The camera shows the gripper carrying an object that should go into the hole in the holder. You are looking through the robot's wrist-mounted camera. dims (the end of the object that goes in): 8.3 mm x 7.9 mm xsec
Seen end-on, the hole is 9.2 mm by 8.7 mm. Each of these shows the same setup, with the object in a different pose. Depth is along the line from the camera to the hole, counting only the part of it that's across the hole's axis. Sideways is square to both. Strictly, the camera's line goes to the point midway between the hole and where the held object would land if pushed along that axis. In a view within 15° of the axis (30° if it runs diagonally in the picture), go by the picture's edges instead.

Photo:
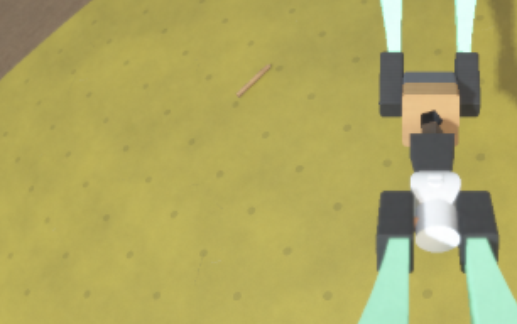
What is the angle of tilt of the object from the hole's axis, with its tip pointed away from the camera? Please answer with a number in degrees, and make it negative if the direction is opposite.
0
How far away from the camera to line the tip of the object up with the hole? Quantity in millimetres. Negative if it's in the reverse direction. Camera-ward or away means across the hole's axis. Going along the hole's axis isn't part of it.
0.0
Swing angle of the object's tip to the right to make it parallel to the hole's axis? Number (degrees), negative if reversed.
0
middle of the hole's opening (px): (430,120)
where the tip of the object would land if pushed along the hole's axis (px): (430,120)

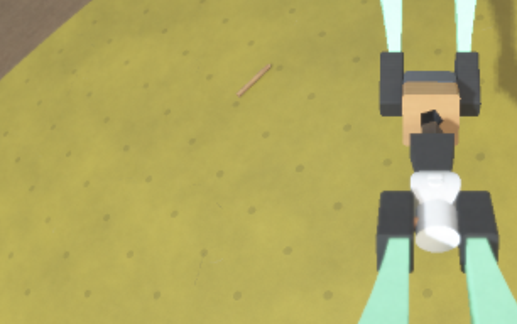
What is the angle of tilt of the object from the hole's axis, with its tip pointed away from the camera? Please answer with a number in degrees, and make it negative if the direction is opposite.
0
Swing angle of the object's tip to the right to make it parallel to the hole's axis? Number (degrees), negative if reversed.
0
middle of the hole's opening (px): (431,120)
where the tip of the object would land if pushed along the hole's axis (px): (430,120)

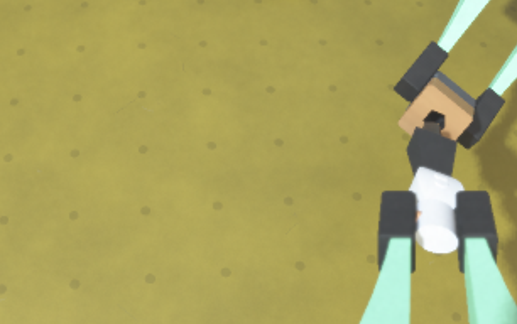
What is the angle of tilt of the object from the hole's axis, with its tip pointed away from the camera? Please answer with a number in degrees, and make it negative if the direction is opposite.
-3
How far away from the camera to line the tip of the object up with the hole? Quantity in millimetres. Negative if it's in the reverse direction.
0.1
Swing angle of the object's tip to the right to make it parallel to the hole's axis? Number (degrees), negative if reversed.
9
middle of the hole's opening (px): (435,121)
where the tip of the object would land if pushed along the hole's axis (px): (435,121)

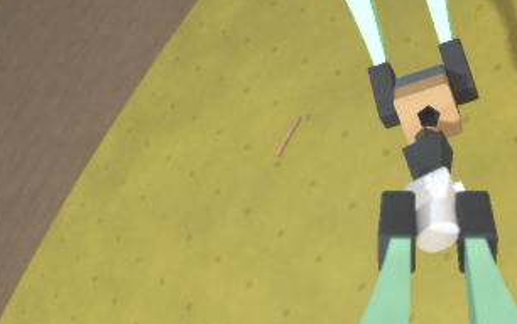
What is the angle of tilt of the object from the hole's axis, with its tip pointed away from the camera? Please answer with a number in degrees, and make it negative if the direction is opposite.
0
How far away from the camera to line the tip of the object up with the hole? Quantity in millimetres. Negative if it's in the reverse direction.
-4.0
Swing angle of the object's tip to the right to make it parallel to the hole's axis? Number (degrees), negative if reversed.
1
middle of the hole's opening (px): (428,116)
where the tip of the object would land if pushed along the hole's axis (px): (425,126)

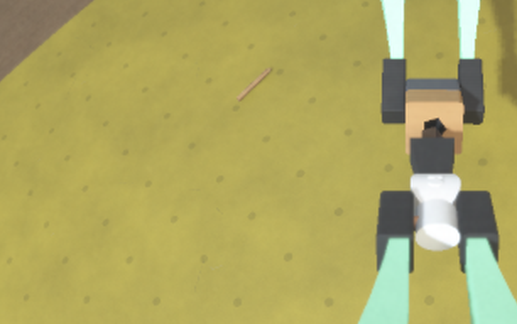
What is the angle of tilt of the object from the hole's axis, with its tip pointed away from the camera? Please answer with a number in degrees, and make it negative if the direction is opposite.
2
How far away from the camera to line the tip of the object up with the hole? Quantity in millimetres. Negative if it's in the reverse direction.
-0.7
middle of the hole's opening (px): (434,128)
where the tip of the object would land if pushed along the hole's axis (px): (431,130)

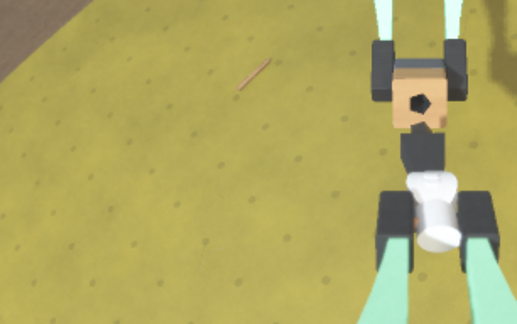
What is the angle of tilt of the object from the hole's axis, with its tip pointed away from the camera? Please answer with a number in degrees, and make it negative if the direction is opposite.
0
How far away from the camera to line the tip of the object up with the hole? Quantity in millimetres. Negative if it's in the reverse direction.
-1.4
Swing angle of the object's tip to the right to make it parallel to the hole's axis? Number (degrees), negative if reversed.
3
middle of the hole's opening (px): (419,103)
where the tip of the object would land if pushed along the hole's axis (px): (419,107)

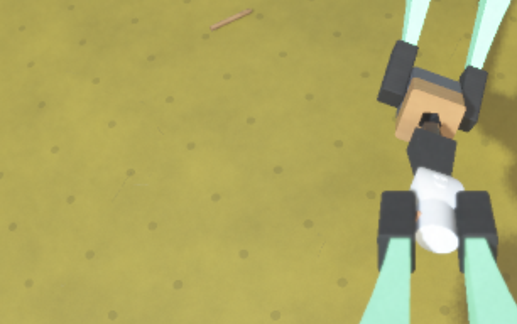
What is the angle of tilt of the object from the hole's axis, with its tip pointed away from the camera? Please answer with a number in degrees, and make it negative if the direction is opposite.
0
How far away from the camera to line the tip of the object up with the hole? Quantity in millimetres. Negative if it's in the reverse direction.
0.3
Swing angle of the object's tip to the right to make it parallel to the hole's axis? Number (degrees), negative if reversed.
0
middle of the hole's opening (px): (430,122)
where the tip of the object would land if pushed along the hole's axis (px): (430,121)

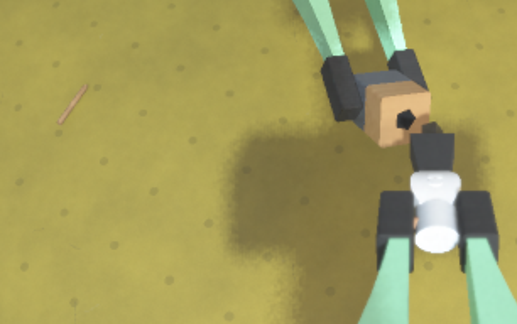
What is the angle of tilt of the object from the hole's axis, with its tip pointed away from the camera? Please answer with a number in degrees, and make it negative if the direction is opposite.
23
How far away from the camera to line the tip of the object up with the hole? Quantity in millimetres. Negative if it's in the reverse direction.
2.2
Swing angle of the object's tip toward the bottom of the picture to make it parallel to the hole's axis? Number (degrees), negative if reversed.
17
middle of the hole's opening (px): (405,119)
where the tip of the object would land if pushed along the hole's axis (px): (405,111)
